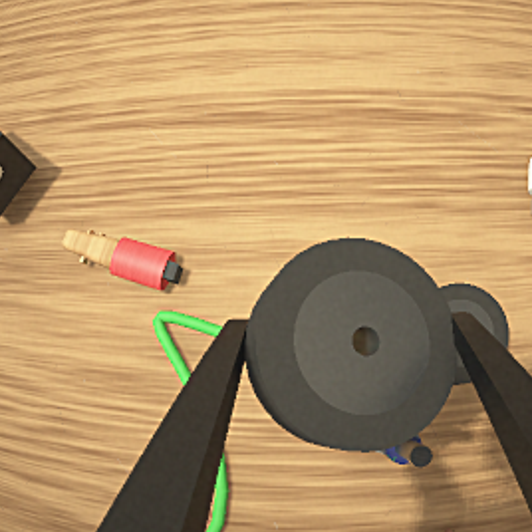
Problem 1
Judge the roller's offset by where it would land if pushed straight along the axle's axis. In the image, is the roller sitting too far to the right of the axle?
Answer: No
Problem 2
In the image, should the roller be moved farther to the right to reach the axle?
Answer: Yes
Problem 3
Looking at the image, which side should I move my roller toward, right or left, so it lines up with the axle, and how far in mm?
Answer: Right, 18.1 mm
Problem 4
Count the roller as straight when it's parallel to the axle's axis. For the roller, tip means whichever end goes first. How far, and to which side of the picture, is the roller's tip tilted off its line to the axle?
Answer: 19° to the left
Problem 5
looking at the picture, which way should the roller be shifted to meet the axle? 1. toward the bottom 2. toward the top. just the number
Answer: 1
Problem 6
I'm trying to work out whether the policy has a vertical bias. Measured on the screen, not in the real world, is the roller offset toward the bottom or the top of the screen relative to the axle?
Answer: Top
